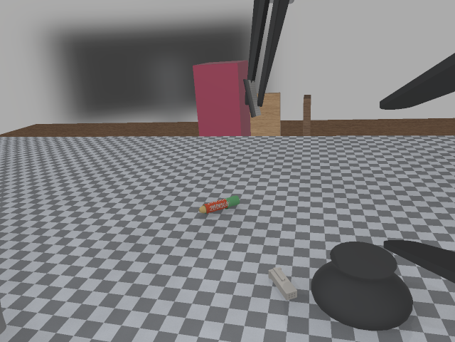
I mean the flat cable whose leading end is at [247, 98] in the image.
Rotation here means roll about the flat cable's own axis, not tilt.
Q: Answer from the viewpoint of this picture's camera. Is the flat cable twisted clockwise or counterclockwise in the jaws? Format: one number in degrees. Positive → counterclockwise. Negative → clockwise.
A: 20
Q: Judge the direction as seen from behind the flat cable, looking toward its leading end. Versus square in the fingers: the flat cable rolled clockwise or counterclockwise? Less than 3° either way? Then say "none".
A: Clockwise
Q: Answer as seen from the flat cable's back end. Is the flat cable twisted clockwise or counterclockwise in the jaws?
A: Clockwise
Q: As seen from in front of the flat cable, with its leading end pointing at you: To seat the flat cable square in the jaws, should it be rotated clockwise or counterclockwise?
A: Clockwise
